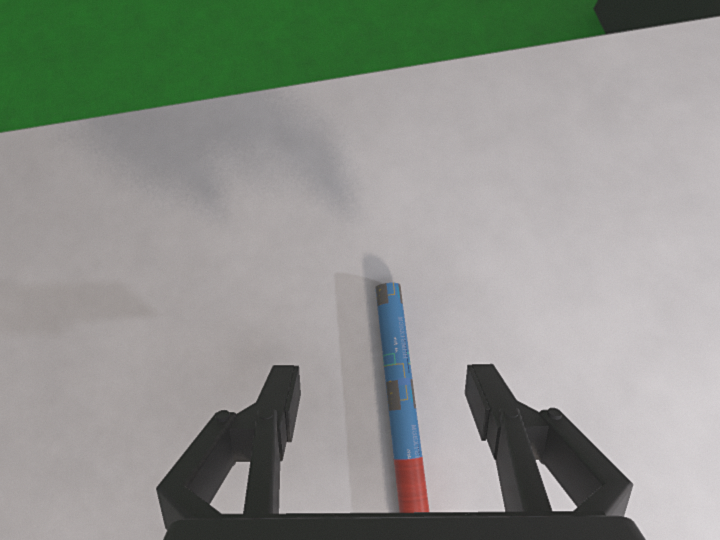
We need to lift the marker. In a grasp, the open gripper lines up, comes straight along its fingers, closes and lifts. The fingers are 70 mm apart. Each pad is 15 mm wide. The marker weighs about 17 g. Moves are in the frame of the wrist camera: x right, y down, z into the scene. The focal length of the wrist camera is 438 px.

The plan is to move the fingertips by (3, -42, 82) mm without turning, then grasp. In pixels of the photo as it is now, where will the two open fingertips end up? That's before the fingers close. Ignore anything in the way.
(323, 277) and (438, 276)

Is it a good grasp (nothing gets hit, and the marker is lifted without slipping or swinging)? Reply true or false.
false

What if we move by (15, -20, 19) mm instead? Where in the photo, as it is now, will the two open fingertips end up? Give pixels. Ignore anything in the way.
(338, 326) and (488, 325)

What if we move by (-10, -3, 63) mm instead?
(297, 346) and (420, 346)

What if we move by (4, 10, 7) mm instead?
(310, 398) and (469, 397)

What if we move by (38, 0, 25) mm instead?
(387, 366) and (532, 365)
